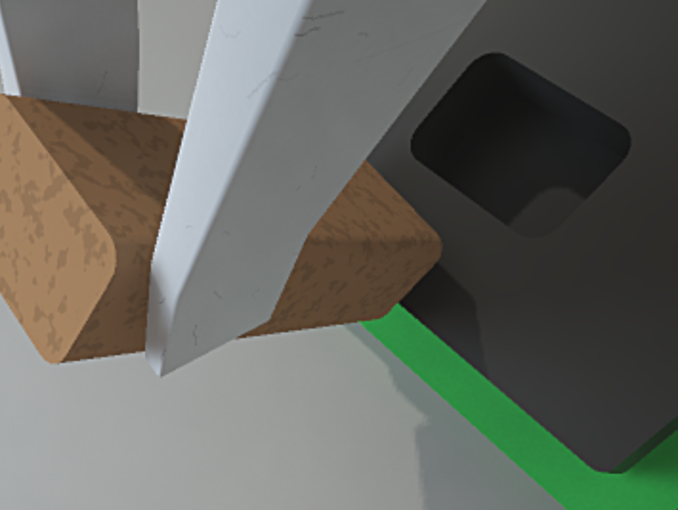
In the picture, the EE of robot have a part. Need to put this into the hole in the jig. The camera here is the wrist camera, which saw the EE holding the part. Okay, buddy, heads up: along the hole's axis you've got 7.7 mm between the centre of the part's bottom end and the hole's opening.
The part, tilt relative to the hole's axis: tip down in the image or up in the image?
Up

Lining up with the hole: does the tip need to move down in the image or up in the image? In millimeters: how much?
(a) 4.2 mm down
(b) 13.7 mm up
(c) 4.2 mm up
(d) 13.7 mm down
b

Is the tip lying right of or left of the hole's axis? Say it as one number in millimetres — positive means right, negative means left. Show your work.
Tip at (356, 231), hole at (511, 143)
Gap along the axis ≈ 7.7 mm
Pushed straight in, it lands at (369, 240)
Its miss has a component of 146.5 px left
Scale that way ≈ 5.18 px/mm
Offset = 146.5 / 5.18 = 28.3 mm
Answer: -28.3

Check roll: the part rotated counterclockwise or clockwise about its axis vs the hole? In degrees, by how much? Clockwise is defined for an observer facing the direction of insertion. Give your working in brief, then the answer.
Across its tip, its midline runs from (324, 270) to (392, 188)
Matched to the hole, that would run from (328, 274) to (388, 183)
So it's rolled about 7° clockwise
Answer: 7 degrees clockwise

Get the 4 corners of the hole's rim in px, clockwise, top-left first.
(487, 43), (645, 138), (537, 248), (400, 147)

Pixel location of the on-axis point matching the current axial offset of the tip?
(503, 129)
